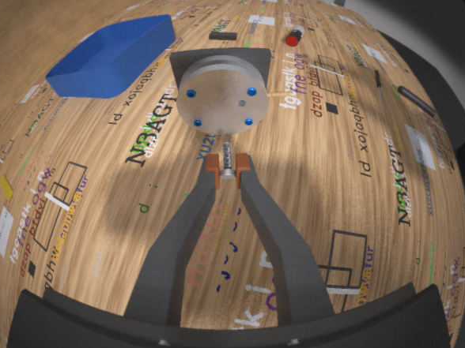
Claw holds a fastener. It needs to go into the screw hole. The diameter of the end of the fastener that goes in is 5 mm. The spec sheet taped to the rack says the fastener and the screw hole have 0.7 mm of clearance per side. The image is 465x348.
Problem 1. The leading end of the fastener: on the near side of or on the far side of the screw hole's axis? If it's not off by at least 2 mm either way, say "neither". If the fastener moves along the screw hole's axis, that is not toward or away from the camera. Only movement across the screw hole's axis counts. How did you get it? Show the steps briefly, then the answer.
Tip at [226, 143], screw hole at [241, 103]
Gap along the axis ≈ 32.3 mm
Pushed straight in, it lands at [226, 107]
Its miss has a component of 2.7 px to the far side
Scale that way ≈ 1.01 px/mm
Offset = 2.7 / 1.01 = 2.7 mm
Answer: far side
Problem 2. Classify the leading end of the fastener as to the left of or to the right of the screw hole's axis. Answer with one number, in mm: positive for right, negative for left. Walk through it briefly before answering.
Tip at [226, 143], screw hole at [241, 103]
Gap along the axis ≈ 32.3 mm
Pushed straight in, it lands at [226, 107]
Its miss has a component of 15.8 px left
Scale that way ≈ 1.43 px/mm
Offset = 15.8 / 1.43 = 11.0 mm
Answer: -11.0
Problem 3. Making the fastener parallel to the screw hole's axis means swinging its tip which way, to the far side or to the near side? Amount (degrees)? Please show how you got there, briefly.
Tip at [226, 143]
20 mm back along its center line: [227, 175]
If it were straight, that would be at [227, 173]
The difference has a component of 2.7 px to the far side
At about 0.76 px/mm, that's 2.7 / 0.76 = 3.6 mm
Its rear end leans asin(3.6 / 20) = 10° that way, so its tip points to the near side
Answer: far side, 10°
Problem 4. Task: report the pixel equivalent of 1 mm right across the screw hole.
1.4
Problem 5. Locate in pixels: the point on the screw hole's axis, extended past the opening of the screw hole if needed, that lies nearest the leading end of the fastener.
[245, 140]
